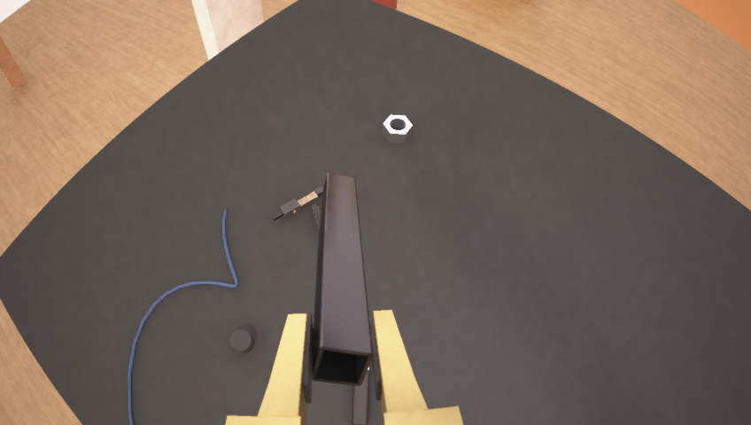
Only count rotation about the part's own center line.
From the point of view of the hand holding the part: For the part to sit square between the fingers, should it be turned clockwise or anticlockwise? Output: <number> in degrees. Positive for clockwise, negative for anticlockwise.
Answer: -15

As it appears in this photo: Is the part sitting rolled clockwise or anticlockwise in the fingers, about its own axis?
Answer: clockwise
